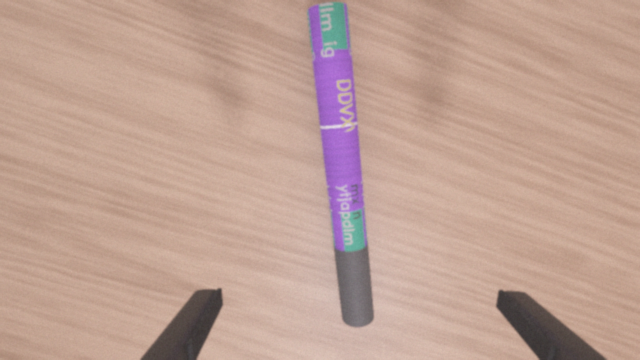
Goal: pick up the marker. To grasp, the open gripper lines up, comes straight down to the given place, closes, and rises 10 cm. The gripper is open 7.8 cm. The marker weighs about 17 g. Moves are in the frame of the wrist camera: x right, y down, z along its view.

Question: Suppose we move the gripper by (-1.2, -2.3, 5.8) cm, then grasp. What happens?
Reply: It's held firmly, and lifts cleanly.

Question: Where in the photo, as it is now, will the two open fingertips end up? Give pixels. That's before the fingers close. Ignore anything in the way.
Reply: (234, 200) and (400, 201)

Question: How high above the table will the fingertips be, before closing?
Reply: 0.3 cm
